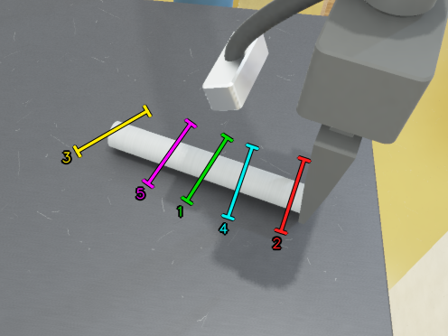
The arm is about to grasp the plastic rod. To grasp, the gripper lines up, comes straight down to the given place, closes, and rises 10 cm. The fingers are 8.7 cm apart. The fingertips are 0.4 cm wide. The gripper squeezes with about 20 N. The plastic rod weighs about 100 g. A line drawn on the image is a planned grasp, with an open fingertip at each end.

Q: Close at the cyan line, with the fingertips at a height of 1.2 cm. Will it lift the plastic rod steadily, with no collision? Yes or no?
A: Yes
